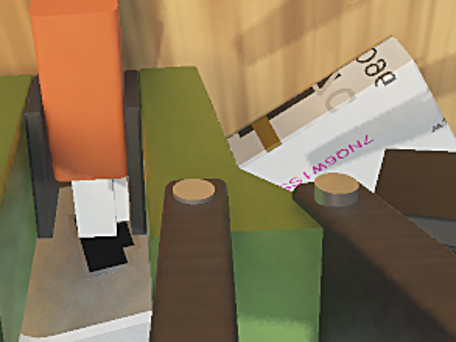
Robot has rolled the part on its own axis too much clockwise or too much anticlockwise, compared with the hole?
clockwise

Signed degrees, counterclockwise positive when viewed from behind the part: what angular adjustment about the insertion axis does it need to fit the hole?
+14

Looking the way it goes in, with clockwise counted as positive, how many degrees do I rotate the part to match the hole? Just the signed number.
-14

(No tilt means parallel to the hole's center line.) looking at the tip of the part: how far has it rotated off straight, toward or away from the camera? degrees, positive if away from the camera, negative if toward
-8°

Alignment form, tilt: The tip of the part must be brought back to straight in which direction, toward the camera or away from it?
The tip must be brought back 8° away from the camera.
